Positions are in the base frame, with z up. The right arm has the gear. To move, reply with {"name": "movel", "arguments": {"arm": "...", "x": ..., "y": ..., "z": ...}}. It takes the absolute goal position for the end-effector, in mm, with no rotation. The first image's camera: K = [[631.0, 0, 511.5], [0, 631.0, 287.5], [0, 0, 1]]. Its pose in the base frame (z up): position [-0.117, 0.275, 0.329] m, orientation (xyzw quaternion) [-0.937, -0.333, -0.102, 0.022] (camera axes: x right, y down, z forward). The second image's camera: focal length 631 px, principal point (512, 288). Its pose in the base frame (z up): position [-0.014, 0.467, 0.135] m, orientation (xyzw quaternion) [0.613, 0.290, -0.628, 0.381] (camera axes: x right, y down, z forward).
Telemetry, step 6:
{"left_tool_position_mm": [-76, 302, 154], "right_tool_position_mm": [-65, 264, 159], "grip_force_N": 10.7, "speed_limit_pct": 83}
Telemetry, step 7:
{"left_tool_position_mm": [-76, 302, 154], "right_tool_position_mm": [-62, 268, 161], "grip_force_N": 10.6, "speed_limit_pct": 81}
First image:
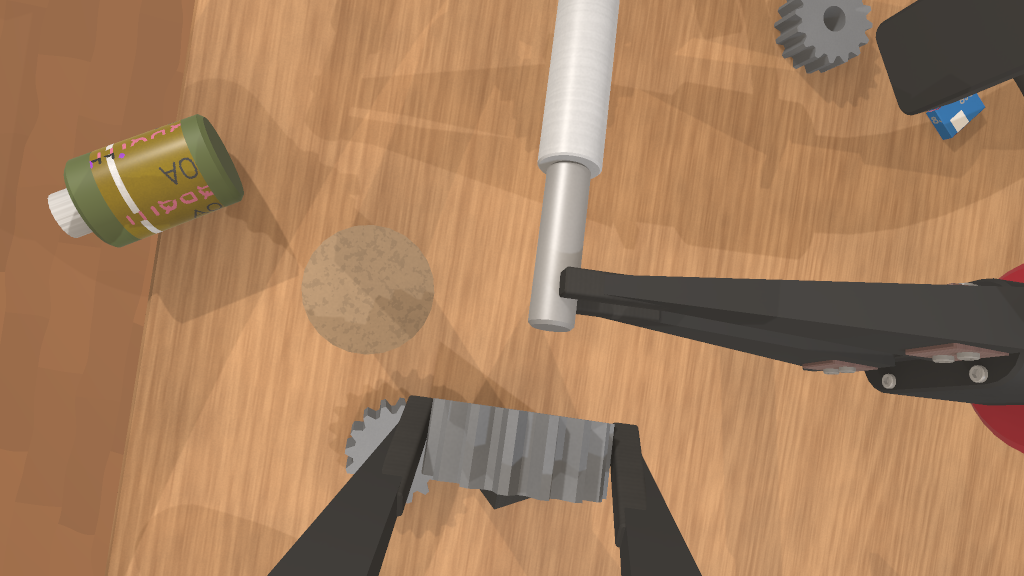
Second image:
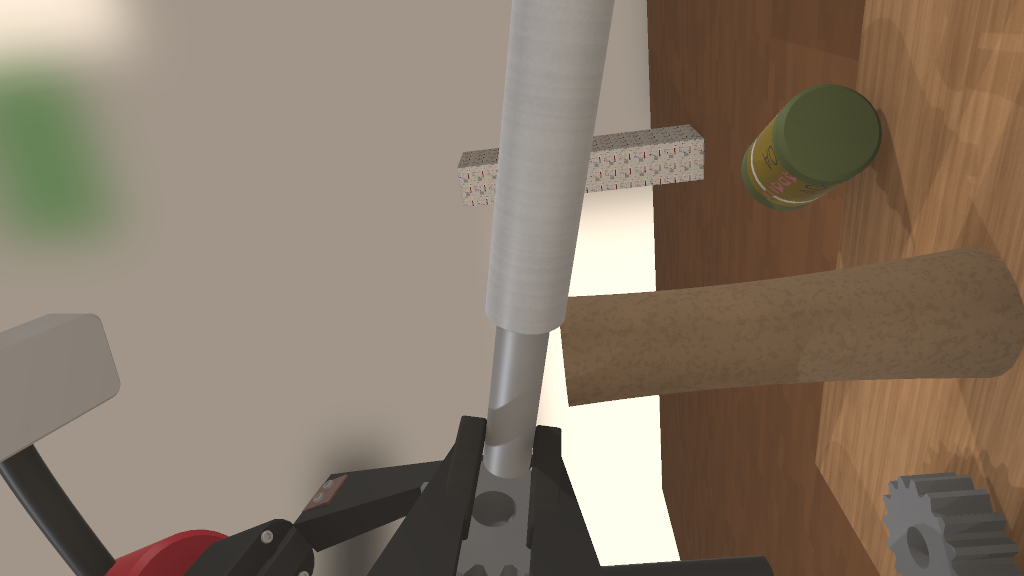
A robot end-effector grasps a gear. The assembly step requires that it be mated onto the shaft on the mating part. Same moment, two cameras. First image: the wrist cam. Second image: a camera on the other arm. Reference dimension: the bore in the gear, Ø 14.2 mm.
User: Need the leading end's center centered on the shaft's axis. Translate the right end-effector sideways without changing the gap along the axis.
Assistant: {"name": "movel", "arguments": {"arm": "right", "x": -57, "y": 270, "z": 159}}
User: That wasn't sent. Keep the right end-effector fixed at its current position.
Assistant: {"name": "movel", "arguments": {"arm": "right", "x": -62, "y": 268, "z": 161}}
